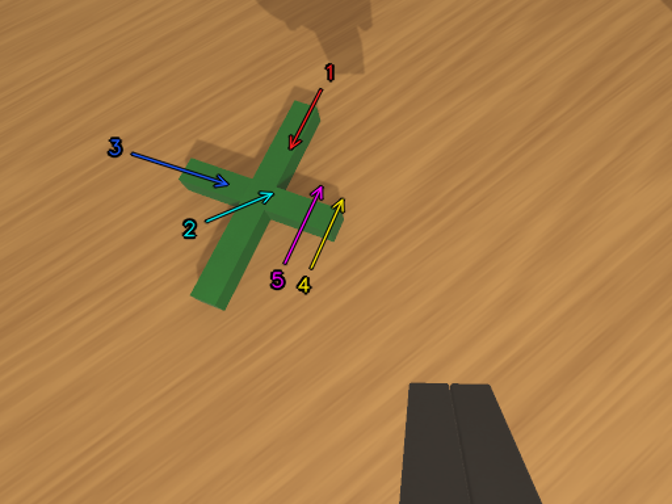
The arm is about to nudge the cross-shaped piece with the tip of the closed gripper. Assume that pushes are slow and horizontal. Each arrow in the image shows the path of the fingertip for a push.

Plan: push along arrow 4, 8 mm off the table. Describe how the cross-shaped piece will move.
It slides, and turns counterclockwise by about 25° (seen from above).
